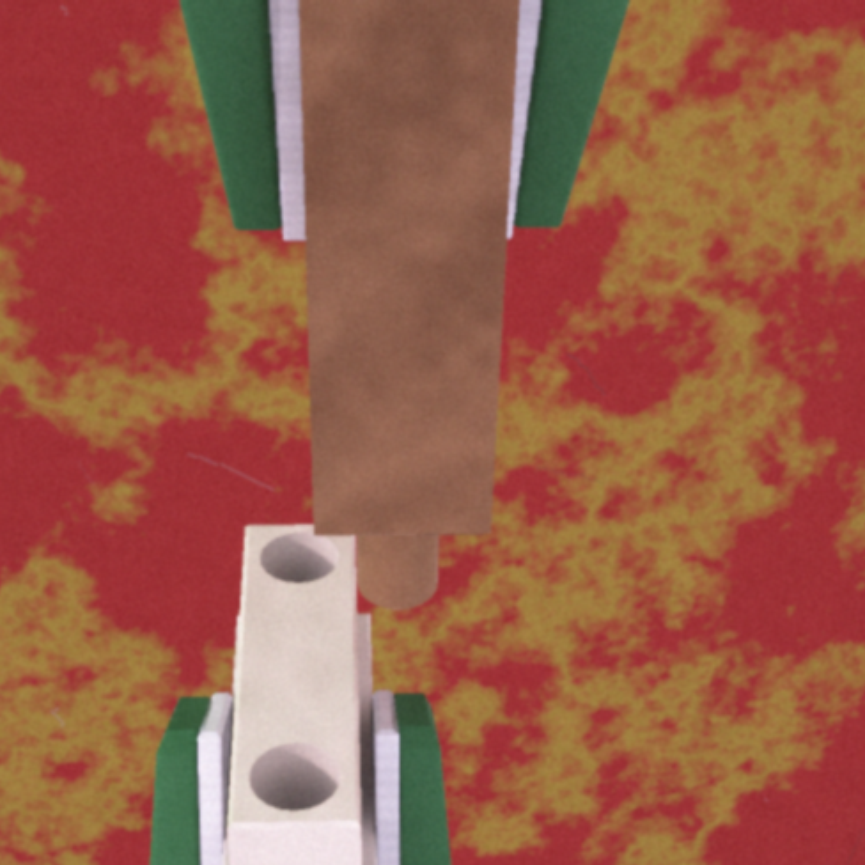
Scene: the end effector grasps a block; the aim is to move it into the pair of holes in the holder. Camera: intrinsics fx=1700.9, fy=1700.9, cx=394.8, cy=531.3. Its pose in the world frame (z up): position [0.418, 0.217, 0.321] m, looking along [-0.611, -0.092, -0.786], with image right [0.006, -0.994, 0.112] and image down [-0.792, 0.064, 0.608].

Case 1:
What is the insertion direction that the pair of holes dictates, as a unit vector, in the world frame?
[-1.00, 0.00, -0.02]

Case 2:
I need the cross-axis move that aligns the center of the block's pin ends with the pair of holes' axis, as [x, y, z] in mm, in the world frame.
[-0.2, 9.7, 10.7]

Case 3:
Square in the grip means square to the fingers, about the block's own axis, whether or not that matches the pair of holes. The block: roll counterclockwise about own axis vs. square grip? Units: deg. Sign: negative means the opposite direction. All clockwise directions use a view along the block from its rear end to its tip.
0

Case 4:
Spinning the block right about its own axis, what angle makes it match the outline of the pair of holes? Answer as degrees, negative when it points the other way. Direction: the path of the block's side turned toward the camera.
0

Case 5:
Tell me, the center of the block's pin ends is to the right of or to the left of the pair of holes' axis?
right

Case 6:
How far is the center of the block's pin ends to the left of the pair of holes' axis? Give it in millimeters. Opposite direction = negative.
-8.8

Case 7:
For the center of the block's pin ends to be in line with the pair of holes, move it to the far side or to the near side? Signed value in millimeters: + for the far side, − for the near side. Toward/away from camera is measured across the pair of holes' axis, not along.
-11.4

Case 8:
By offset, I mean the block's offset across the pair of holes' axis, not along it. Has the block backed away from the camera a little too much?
Yes

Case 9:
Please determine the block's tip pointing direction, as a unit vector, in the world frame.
[-1.00, 0.00, -0.02]

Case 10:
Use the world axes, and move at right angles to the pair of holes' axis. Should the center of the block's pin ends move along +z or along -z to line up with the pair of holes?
+z

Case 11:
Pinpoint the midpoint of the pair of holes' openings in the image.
(297, 658)

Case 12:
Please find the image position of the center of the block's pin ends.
(392, 486)

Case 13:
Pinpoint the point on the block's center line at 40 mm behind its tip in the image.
(395, 70)

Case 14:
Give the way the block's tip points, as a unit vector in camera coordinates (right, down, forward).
[-0.01, 0.78, 0.62]

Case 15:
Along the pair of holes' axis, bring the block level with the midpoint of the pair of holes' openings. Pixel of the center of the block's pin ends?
(391, 575)
